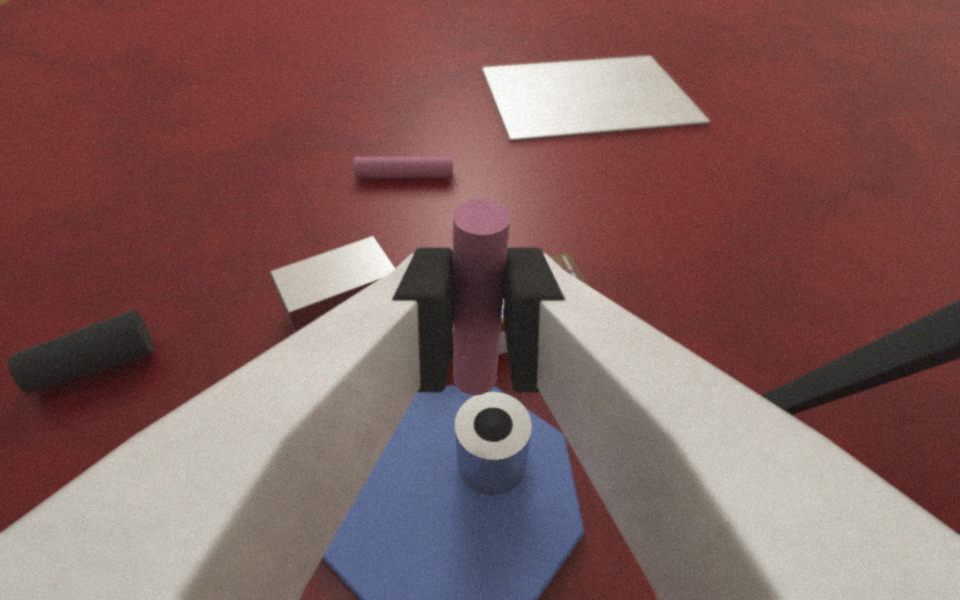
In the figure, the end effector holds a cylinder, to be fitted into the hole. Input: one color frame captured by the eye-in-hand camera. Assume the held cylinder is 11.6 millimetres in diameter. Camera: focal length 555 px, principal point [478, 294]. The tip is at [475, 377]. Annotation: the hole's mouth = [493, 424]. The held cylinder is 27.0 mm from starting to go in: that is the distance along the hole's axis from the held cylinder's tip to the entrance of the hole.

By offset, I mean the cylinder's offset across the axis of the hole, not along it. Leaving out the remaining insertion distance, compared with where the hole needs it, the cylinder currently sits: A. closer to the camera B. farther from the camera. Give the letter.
A
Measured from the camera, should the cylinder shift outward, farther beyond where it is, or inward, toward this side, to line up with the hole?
Outward
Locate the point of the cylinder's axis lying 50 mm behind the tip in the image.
[480, 235]
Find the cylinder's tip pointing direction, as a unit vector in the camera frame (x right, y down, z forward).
[-0.03, 0.70, 0.72]
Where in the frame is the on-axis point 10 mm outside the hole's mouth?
[493, 406]
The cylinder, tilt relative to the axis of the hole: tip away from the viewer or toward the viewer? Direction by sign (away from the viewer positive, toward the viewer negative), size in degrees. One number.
0
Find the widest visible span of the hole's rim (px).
39 px
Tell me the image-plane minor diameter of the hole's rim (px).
34 px
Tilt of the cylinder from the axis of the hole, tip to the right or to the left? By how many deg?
left, 2°
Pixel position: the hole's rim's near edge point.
[493, 442]
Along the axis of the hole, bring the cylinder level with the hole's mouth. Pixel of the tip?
[475, 429]
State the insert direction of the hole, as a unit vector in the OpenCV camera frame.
[0.00, 0.70, 0.72]
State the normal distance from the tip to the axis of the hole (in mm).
5.7 mm
